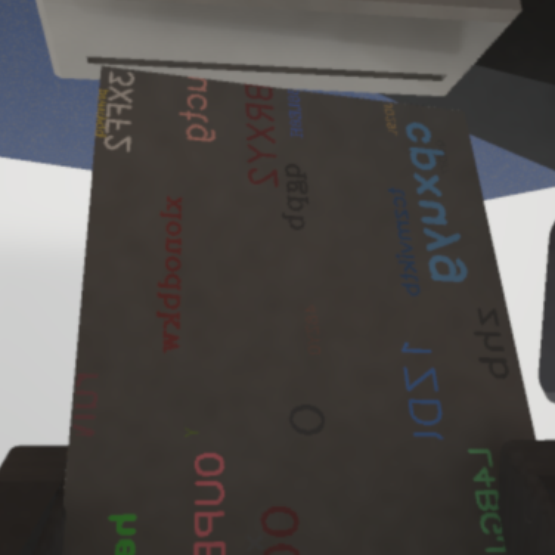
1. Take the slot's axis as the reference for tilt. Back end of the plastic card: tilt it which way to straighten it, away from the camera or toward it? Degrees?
Away from the camera, 8°

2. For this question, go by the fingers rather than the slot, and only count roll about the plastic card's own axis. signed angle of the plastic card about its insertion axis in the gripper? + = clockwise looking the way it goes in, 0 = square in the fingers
+15°

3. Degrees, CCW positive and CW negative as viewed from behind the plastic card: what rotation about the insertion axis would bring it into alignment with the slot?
7°

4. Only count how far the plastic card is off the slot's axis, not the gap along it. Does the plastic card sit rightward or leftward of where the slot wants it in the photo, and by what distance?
Rightward, 3 mm

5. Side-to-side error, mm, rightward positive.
3 mm

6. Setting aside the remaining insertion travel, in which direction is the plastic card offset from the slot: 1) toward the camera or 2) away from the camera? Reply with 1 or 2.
1

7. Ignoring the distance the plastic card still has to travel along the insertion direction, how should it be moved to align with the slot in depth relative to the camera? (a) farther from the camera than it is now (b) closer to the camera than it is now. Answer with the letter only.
a
